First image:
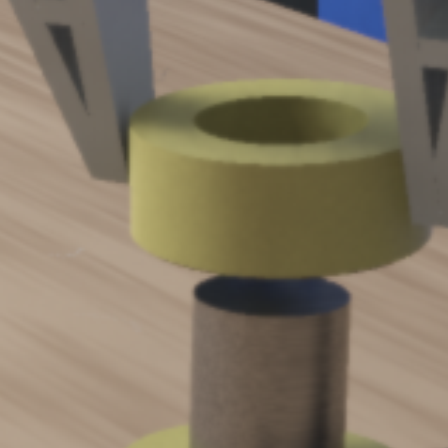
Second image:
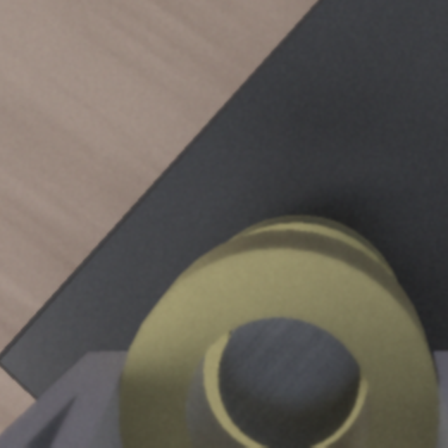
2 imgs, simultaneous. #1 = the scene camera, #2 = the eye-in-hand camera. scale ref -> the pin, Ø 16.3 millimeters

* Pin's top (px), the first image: (271, 293)
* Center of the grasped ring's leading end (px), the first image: (280, 231)
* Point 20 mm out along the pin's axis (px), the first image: (278, 106)
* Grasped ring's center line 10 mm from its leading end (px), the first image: (280, 138)
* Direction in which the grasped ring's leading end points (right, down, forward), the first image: [0.04, 0.95, 0.30]
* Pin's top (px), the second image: (289, 377)
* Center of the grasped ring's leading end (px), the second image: (286, 372)
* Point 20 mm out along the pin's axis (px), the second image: (279, 431)
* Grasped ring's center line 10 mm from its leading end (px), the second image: (279, 403)
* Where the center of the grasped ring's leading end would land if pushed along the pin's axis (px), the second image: (288, 359)
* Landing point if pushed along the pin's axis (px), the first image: (278, 288)
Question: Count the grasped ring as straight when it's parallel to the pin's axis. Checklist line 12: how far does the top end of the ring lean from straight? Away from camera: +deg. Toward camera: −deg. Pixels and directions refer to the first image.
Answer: -2°
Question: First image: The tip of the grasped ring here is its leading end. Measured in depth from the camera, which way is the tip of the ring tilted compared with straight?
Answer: Away from the camera
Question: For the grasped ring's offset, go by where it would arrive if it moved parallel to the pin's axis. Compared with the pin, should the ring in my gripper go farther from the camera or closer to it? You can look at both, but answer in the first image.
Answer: It should go closer to the camera.
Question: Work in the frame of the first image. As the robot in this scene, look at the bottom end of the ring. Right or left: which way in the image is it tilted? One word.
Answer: right
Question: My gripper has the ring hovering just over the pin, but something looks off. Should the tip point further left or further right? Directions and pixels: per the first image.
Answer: Further left.
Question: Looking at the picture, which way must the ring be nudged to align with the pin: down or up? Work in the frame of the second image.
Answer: Down
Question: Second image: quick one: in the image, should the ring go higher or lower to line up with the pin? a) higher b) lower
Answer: b
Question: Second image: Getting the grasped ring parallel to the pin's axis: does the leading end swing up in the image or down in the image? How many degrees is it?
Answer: 3° down
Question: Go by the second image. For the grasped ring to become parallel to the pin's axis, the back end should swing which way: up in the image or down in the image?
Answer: Up
